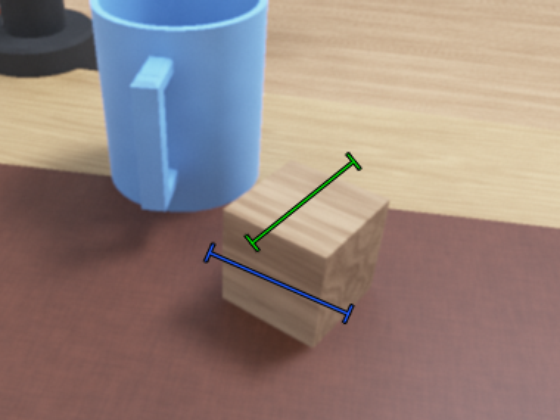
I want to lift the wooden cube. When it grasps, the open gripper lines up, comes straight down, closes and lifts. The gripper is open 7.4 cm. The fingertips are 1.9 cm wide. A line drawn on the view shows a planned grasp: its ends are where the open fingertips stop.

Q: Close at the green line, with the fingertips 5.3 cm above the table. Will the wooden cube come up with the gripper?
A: No.
